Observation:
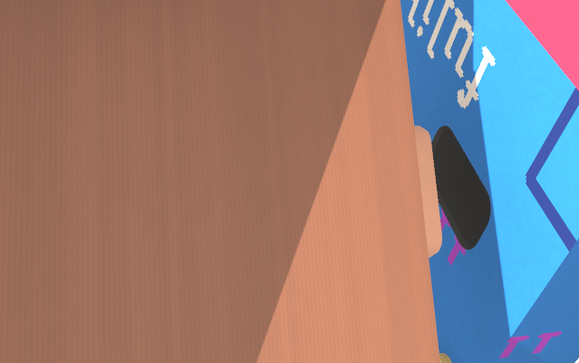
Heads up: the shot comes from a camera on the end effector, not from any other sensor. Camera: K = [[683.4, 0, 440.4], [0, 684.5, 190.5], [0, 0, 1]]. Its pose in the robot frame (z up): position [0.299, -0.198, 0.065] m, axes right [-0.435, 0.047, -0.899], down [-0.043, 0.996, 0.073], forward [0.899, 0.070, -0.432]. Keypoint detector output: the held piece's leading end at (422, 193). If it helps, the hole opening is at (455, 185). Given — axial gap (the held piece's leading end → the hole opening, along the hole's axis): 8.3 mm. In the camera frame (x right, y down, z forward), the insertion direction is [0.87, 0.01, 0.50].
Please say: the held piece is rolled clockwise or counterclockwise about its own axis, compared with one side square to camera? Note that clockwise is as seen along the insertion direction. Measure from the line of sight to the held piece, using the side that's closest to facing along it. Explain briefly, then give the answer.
Across its tip, its midline runs from (416, 134) to (429, 255)
Square to the camera, that would run from (423, 131) to (422, 256)
So it's rolled about 14° counterclockwise
=> Counterclockwise
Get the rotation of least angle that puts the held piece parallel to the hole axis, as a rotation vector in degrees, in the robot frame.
[0, 0, 0]
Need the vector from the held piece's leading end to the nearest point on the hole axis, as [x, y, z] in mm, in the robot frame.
[6.6, -0.8, 0.4]
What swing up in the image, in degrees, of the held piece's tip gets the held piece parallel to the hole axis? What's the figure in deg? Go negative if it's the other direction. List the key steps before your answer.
Tip at (422, 193)
30 mm back along its center line: (138, 192)
If it were straight, that would be at (138, 192)
The difference has a component of 0.0 px up in the image
At about 10.8 px/mm, that's 0.0 / 10.8 = 0.0 mm
Its back end leans asin(0.0 / 30) = 0° that way
=> 0
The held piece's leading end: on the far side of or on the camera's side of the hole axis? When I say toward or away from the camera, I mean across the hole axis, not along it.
Camera's side
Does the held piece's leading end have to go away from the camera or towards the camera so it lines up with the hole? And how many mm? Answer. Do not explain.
Away, 6.5 mm
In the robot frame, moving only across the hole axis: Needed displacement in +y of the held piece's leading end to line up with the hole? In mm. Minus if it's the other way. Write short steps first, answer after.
Move down in the image ≈ -1.0 mm, along [-0.04, 1.00, 0.08]
Move away from the camera ≈ 6.5 mm, along [1.00, 0.03, 0.08]
y: -1.0 × 1.0 + 6.5 × 0.03 = -0.8 mm
=> -0.8
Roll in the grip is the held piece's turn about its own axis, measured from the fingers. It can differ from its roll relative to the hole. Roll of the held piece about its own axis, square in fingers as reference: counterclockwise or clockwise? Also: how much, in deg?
Counterclockwise, 14°
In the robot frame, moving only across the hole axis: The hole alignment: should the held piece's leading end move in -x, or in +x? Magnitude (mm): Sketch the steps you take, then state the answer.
Move down in the image ≈ -1.0 mm, along [-0.04, 1.00, 0.08]
Move away from the camera ≈ 6.5 mm, along [1.00, 0.03, 0.08]
x: -1.0 × -0.04 + 6.5 × 1.0 = 6.5 mm
=> +x, 6.5 mm
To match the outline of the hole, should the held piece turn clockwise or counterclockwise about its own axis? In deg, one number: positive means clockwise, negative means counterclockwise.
-33
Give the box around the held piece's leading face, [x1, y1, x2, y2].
[404, 125, 443, 259]
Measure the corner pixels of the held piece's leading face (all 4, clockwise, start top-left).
(404, 142), (429, 125), (443, 250), (416, 259)
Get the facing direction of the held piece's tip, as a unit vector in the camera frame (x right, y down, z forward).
[0.87, 0.01, 0.50]
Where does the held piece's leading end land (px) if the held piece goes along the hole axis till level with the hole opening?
(483, 194)
